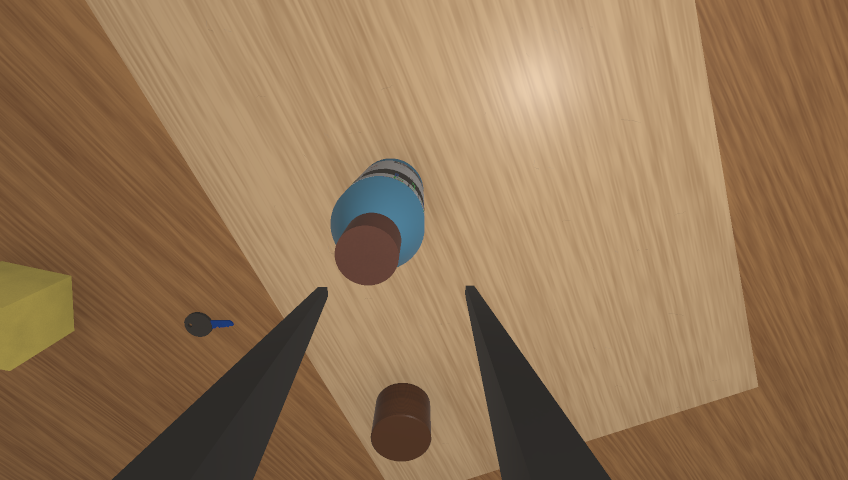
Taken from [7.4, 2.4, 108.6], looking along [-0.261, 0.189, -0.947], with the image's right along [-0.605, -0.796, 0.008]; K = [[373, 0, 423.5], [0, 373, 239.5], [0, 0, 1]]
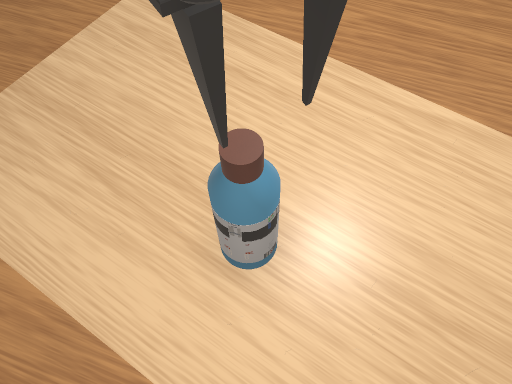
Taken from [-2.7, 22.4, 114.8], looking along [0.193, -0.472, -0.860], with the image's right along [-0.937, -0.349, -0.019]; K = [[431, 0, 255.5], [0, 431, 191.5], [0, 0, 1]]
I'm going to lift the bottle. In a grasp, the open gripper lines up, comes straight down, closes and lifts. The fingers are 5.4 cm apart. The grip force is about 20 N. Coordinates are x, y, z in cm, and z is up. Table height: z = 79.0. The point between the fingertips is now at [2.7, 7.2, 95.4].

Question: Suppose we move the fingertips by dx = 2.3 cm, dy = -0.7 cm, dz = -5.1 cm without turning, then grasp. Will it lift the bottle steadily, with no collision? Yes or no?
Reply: No
